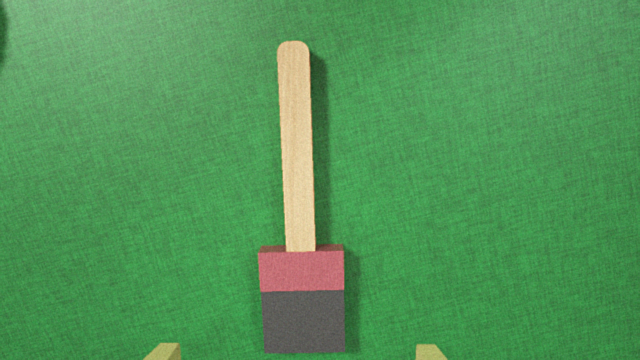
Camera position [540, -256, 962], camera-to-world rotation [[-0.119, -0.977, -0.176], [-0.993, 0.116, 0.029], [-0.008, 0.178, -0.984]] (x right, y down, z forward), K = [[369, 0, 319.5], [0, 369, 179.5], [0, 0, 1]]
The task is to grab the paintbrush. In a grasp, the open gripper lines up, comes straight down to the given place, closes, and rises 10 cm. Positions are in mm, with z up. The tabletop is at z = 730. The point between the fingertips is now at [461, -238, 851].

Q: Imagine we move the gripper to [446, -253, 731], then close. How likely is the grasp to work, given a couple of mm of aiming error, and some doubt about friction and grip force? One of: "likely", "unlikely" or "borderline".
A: unlikely

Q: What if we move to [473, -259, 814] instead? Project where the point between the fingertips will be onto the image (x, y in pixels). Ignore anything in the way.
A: [347, 269]

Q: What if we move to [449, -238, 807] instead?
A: [307, 317]

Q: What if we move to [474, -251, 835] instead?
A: [329, 293]
